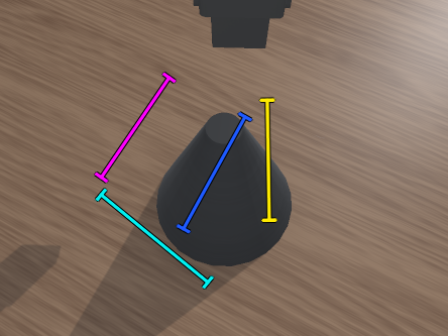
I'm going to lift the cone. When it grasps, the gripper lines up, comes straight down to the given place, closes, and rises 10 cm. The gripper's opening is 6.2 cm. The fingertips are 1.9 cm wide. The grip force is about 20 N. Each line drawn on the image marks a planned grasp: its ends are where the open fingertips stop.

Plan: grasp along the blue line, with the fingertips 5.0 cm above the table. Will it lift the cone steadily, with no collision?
Yes.
